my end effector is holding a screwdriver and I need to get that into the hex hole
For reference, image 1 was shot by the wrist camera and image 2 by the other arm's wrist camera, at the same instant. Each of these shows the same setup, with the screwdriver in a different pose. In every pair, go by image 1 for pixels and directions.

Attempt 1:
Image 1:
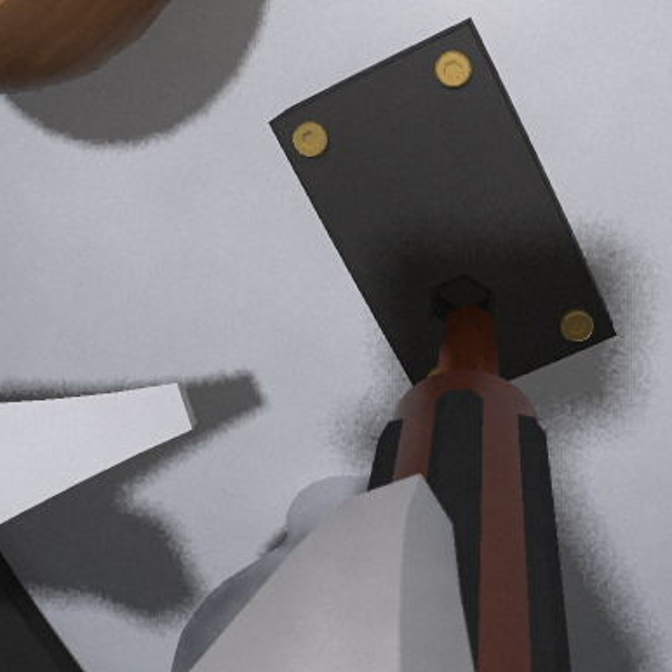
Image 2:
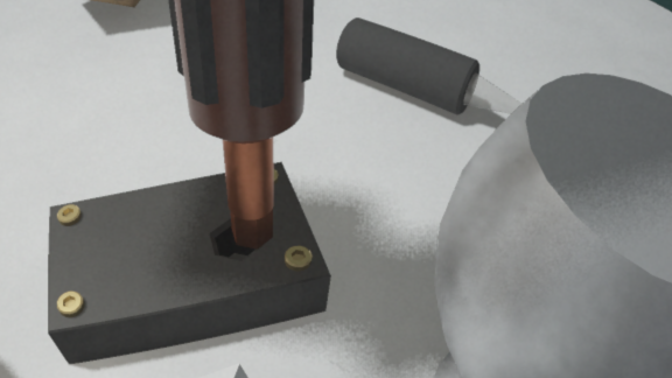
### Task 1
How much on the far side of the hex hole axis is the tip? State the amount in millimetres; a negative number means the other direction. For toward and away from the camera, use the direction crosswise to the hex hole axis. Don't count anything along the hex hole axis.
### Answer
3.2

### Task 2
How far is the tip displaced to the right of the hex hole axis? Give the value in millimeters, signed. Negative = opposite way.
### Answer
1.6

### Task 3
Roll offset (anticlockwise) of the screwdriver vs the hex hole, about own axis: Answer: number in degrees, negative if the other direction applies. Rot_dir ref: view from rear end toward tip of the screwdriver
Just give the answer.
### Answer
0

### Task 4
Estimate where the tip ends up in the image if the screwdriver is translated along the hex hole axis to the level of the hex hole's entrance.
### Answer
x=469, y=325

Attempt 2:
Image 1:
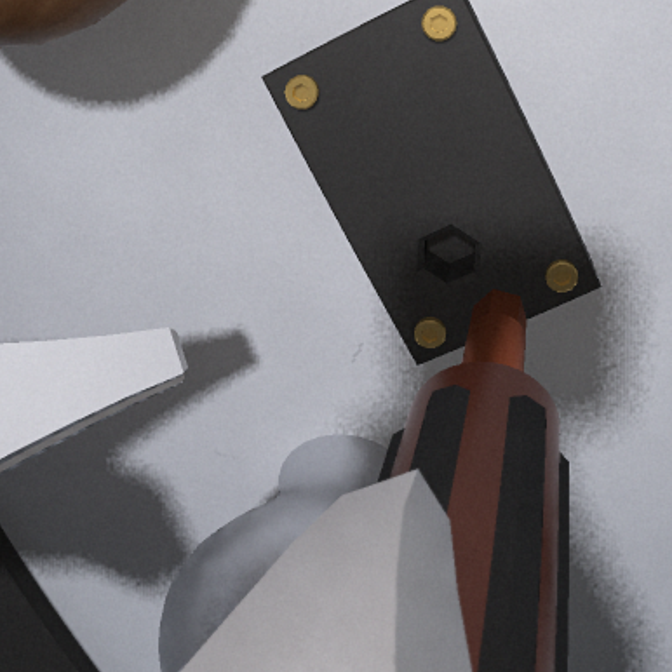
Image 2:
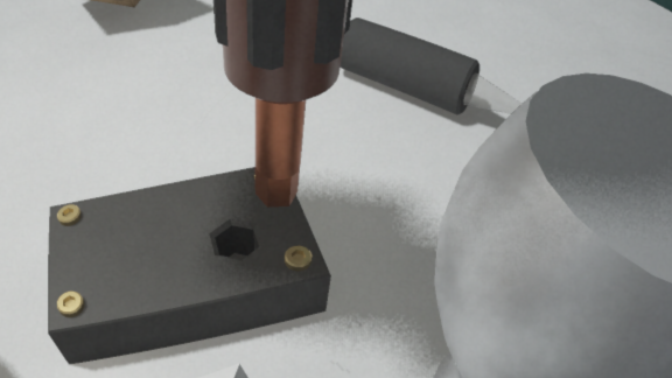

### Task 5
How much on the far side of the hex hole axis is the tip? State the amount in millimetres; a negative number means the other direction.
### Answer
7.0

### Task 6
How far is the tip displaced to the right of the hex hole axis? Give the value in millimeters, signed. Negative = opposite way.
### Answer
9.1

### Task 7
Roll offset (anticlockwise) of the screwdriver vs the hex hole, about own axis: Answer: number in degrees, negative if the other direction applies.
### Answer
20

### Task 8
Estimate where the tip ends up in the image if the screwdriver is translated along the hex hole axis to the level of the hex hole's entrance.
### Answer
x=499, y=297

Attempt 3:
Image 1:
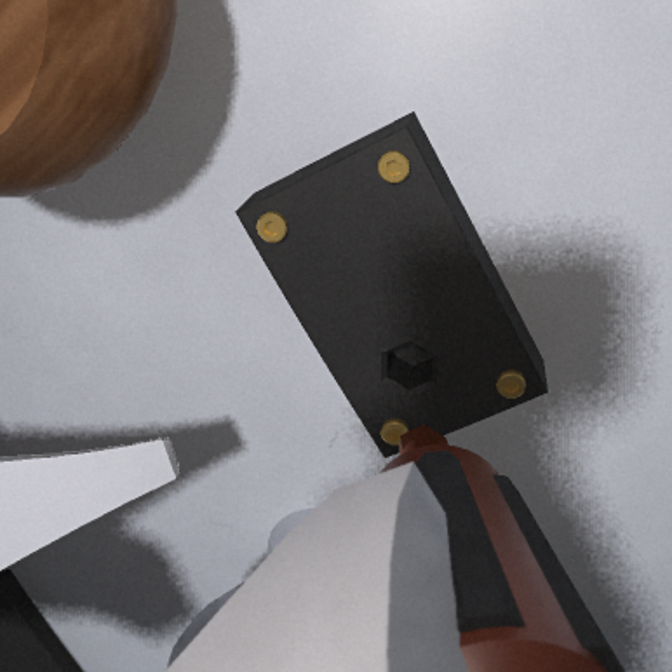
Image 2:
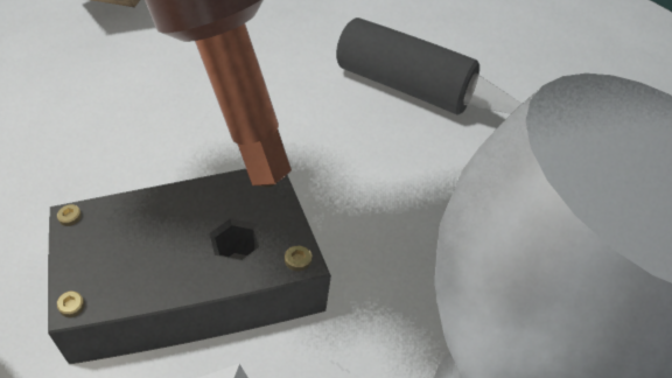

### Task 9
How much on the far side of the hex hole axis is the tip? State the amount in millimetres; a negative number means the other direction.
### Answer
6.3

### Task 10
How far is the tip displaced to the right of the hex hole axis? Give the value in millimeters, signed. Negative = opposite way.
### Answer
4.6

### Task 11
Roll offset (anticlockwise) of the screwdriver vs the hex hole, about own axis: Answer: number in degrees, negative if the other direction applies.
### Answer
-1

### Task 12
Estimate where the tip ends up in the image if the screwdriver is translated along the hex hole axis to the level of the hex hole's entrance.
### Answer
x=428, y=400

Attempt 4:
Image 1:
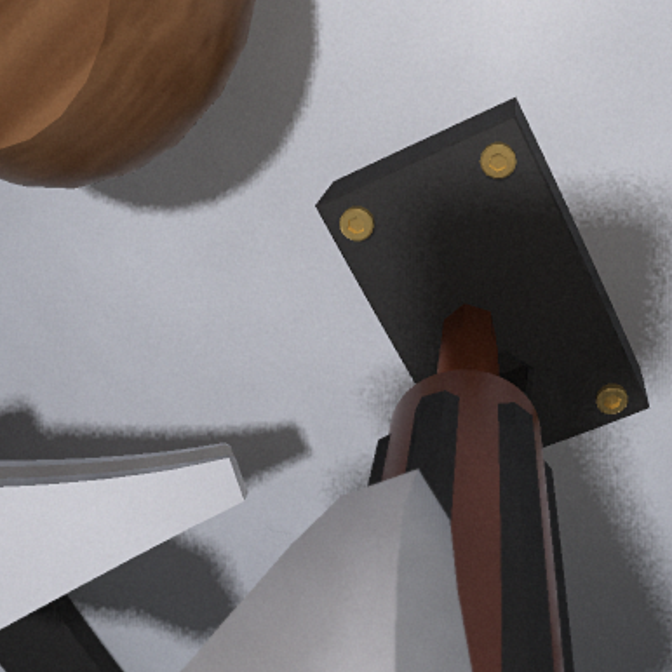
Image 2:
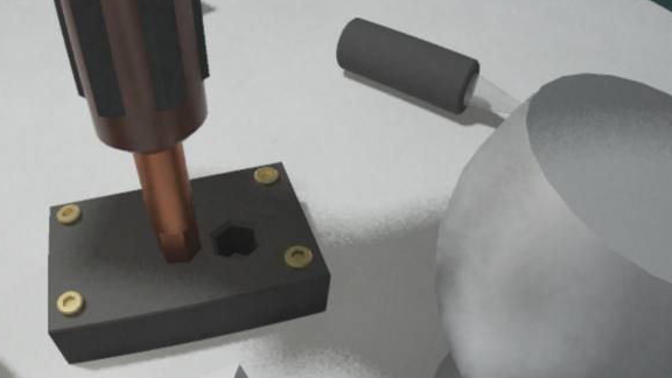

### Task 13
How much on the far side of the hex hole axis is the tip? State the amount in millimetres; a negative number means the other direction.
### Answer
-10.6

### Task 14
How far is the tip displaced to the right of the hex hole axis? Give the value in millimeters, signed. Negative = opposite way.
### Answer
-6.5

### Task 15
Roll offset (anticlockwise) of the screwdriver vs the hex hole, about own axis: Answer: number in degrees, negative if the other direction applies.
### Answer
16

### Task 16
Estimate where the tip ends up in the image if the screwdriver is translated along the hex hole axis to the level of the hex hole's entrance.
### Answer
x=470, y=325

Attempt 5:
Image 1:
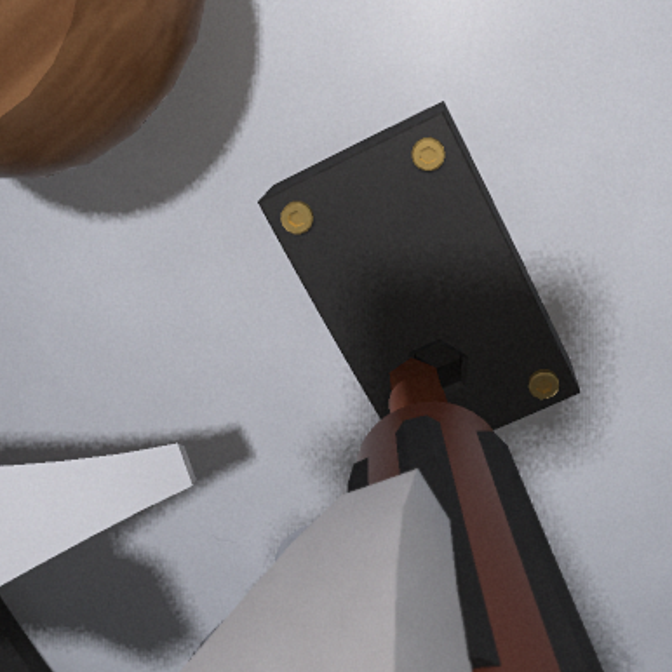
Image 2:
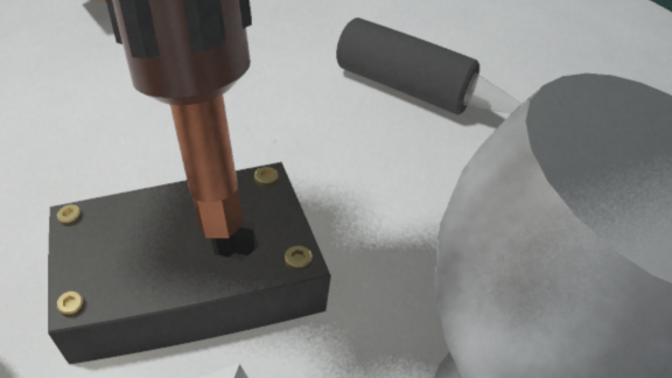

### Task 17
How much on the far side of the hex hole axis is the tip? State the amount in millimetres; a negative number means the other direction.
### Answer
-1.5

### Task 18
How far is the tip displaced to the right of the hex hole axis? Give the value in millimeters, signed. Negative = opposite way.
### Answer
-4.1

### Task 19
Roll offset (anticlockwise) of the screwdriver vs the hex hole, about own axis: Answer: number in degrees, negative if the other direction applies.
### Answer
9

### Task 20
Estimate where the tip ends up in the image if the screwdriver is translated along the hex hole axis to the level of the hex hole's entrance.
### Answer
x=415, y=361
